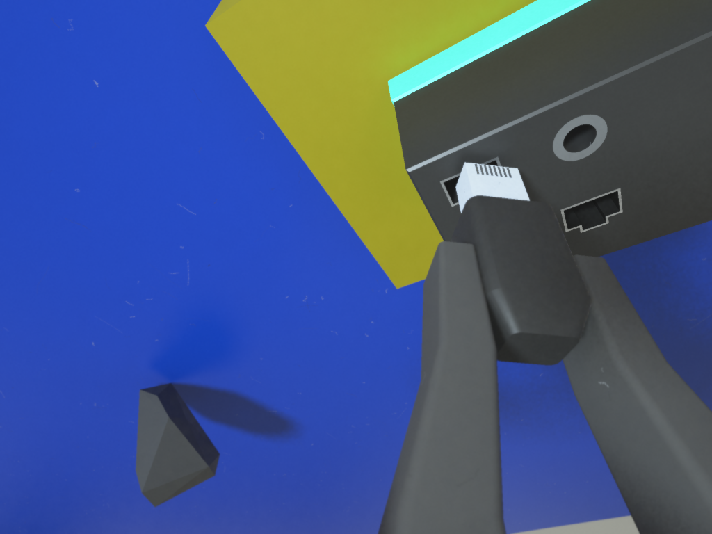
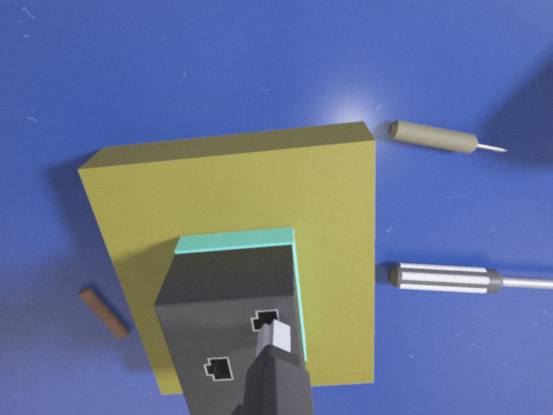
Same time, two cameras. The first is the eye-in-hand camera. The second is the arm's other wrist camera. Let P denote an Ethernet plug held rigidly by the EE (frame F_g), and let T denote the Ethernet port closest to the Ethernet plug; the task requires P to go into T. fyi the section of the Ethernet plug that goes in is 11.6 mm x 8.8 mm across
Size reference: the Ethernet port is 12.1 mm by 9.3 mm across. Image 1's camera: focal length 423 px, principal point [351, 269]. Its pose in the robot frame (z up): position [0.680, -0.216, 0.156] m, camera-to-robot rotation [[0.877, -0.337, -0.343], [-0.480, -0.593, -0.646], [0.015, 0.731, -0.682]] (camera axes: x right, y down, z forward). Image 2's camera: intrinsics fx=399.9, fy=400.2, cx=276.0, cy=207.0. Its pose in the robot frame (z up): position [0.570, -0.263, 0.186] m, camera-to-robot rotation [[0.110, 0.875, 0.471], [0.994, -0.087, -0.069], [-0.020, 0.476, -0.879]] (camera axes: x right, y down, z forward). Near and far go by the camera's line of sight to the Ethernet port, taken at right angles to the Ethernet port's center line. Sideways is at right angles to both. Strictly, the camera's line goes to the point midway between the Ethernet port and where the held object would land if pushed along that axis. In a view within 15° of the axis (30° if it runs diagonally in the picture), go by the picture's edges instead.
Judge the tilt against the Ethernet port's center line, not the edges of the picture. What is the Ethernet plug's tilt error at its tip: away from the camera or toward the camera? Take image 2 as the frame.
The tip is off by 3° away from the camera.
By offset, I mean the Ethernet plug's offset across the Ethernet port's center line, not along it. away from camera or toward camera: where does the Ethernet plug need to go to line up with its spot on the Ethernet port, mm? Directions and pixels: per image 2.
toward camera, 2.5 mm
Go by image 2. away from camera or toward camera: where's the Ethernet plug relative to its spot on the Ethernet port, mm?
away from camera, 2.5 mm
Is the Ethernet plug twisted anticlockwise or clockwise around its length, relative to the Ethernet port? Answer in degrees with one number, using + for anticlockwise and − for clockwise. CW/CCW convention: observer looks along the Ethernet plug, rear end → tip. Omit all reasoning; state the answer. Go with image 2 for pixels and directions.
-35
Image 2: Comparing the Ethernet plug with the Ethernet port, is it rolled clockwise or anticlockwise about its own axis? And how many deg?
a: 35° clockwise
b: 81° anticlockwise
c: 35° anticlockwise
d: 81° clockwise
a
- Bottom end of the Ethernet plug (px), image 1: [485, 177]
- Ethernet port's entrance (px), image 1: [473, 182]
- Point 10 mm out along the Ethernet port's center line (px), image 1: [483, 210]
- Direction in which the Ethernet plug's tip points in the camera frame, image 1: [0.03, -0.75, 0.66]
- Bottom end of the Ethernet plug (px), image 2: [274, 333]
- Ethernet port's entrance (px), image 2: [268, 323]
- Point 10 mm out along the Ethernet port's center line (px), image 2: [267, 344]
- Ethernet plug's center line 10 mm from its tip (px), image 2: [273, 353]
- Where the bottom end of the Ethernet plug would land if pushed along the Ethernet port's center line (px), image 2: [274, 328]
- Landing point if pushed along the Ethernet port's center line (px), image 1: [483, 171]
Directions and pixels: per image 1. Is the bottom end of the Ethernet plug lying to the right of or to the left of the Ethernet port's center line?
Right
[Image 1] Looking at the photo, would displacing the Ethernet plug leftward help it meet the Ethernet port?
Yes
